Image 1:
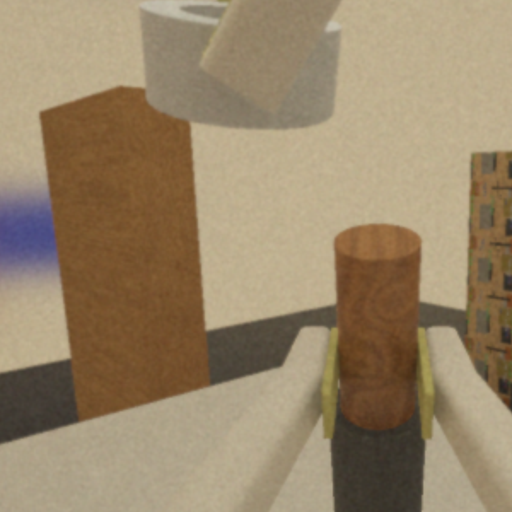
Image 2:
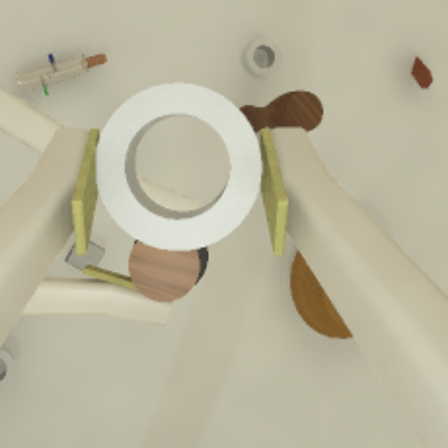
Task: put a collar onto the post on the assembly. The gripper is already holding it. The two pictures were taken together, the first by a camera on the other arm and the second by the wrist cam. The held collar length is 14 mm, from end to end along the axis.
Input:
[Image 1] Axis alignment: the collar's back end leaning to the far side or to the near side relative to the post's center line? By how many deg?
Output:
2° to the near side
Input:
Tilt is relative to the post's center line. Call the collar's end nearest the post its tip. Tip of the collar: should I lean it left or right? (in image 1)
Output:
Right.
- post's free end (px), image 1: (377, 240)
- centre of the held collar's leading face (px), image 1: (243, 103)
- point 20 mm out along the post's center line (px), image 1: (377, 138)
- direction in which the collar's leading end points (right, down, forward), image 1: [-0.11, 0.84, 0.53]
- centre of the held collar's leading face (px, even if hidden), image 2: (182, 163)
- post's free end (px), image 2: (164, 265)
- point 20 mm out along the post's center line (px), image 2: (159, 272)
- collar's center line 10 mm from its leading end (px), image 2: (178, 165)
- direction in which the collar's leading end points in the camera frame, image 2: [0.11, 0.03, 0.99]
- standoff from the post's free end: 26.7 mm
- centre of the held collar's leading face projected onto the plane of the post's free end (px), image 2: (184, 172)
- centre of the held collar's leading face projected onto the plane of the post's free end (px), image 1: (259, 244)
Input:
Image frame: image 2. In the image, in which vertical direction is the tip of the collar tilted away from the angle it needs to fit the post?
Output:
Up
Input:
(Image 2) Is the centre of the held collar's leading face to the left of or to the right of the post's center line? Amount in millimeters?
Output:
5.1 mm right
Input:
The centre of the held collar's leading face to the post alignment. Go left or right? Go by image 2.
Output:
left
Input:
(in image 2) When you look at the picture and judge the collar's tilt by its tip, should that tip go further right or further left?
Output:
The tip should go further left.
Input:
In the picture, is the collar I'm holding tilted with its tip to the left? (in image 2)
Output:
No
